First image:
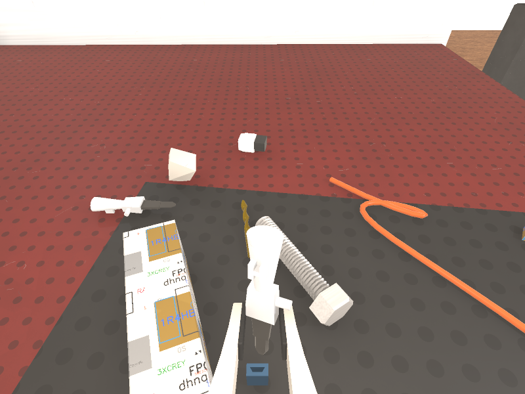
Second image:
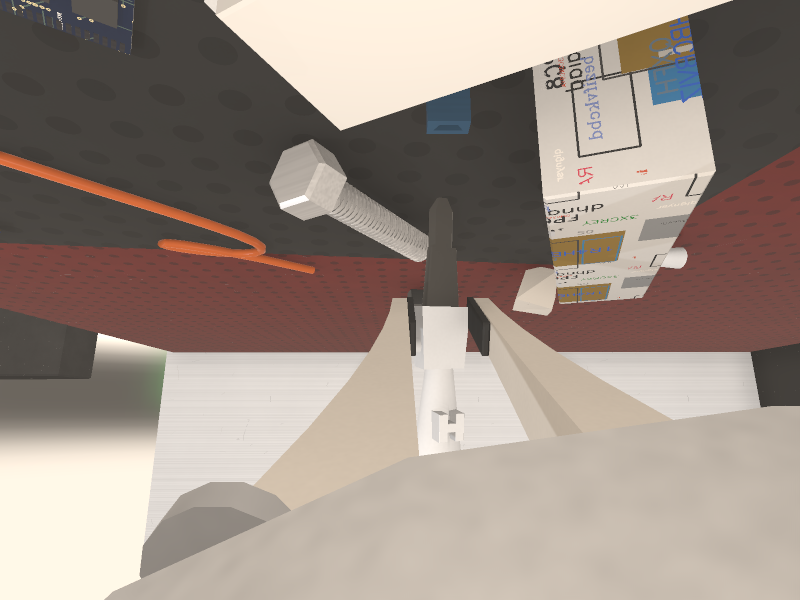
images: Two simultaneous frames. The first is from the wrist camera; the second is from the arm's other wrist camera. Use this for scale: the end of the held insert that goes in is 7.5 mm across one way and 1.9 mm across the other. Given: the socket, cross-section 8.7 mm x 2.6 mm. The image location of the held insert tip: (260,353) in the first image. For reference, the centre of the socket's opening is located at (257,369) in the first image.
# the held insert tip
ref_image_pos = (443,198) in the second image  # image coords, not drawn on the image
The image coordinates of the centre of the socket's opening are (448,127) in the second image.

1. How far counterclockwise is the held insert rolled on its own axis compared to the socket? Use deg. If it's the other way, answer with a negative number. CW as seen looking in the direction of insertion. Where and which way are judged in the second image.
-21
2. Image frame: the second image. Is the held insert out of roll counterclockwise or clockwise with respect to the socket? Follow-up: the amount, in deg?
21° clockwise
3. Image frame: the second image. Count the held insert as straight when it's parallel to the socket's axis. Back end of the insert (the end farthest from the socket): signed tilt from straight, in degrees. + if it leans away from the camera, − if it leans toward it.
13°
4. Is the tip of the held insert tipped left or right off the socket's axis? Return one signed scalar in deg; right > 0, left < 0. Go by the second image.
3
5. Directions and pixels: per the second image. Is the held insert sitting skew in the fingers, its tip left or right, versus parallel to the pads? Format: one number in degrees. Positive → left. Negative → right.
-1
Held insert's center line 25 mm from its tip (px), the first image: (261,321)
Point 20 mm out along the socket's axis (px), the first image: (256,356)
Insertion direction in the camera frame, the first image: [0.00, 0.73, 0.68]
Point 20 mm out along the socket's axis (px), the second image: (450,189)
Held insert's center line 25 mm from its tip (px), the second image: (440,285)
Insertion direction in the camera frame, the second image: [0.00, -0.97, 0.24]
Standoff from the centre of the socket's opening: 22.4 mm
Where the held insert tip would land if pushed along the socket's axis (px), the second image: (441,128)
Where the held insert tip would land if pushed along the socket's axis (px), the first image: (260,368)
